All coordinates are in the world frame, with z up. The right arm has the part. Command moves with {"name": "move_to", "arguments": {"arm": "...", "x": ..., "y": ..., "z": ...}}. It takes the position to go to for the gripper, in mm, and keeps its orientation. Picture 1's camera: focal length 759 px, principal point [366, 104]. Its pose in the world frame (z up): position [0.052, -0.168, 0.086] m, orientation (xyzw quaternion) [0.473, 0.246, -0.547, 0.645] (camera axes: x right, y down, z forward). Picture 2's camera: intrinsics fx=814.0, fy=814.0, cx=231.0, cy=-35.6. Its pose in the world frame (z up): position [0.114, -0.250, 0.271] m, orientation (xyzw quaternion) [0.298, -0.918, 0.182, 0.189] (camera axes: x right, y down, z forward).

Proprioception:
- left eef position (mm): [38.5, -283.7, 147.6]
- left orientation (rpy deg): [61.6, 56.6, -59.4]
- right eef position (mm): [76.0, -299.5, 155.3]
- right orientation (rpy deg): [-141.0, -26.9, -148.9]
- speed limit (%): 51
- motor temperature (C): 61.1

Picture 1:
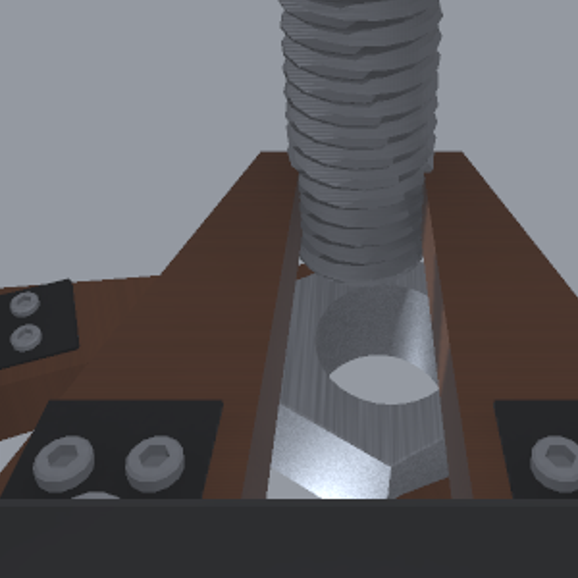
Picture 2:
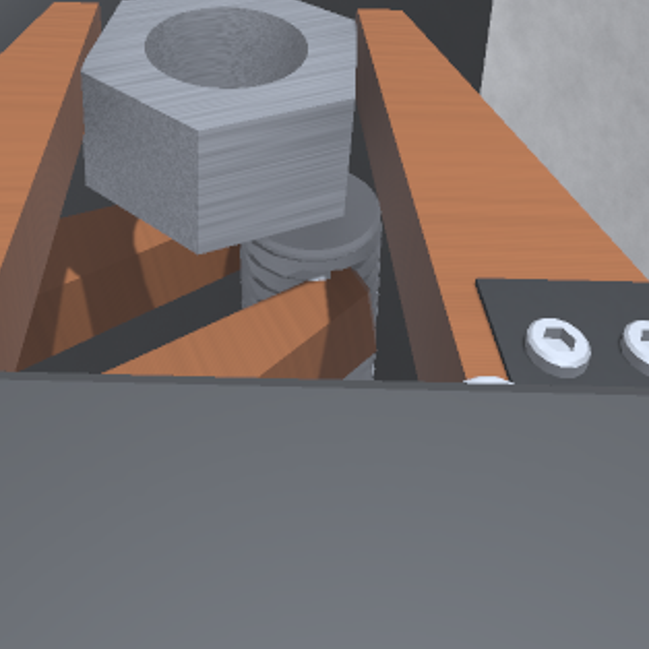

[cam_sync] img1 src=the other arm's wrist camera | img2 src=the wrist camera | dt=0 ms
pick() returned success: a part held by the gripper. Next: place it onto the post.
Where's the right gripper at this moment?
[76.0, -299.5, 155.3]
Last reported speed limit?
51%
